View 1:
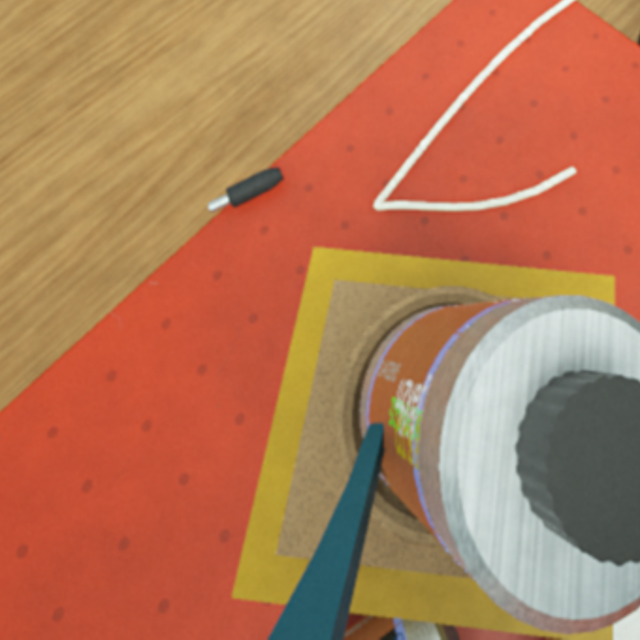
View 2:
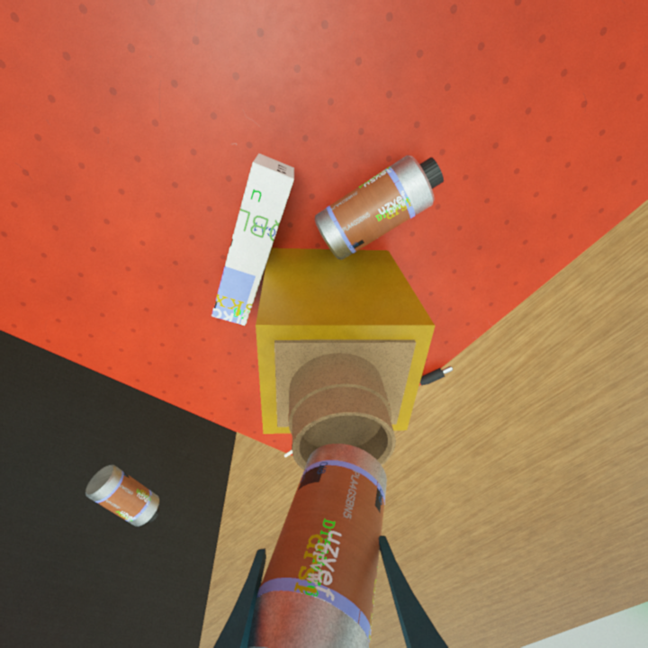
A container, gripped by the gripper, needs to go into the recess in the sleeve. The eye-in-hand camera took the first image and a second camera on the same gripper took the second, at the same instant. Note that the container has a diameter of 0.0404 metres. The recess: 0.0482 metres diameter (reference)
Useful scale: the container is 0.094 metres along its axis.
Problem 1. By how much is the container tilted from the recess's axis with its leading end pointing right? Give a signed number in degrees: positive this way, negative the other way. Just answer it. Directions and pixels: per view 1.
-18.0
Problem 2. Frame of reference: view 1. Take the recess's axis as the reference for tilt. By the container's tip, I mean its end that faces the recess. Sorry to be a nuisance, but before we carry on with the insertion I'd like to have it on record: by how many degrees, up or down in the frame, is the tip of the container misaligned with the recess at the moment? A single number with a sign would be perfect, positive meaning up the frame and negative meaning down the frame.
+7.8°
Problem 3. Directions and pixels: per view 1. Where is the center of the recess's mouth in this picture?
(446, 404)
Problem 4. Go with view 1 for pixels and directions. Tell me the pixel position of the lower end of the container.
(444, 400)
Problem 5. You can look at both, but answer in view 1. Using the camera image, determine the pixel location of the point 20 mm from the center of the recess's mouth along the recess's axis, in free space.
(440, 398)
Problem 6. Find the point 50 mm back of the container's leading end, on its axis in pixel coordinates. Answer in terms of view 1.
(510, 424)
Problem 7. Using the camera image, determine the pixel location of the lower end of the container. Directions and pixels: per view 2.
(346, 471)
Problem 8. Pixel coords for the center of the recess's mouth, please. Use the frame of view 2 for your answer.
(344, 449)
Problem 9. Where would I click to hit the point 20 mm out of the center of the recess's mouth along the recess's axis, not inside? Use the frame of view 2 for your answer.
(349, 484)
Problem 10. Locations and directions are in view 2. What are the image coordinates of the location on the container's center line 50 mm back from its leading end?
(321, 577)
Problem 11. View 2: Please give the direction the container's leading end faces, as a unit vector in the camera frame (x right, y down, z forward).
[0.25, -0.42, 0.87]
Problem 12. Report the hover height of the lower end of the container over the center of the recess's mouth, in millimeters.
13.2 mm
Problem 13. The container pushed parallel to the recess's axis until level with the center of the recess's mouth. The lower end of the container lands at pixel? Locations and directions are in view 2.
(343, 449)
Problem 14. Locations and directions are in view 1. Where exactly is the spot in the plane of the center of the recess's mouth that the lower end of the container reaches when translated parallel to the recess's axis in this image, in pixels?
(447, 404)
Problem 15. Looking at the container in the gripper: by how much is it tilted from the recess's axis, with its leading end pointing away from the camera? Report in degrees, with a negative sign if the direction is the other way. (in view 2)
9.6
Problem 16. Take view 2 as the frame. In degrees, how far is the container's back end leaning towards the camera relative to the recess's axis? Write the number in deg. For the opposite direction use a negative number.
9.6
